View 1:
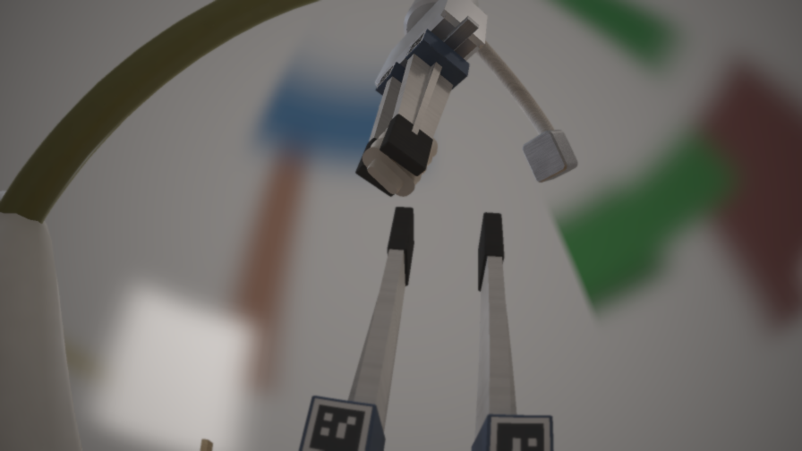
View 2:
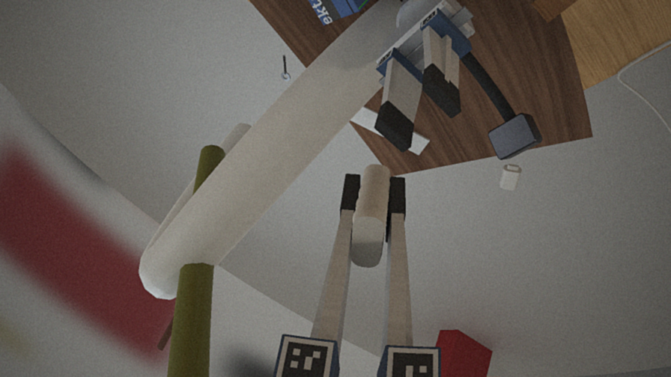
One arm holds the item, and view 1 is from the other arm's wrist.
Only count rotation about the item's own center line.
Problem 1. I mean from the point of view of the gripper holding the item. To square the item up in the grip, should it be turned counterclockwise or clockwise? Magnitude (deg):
counterclockwise, 1°
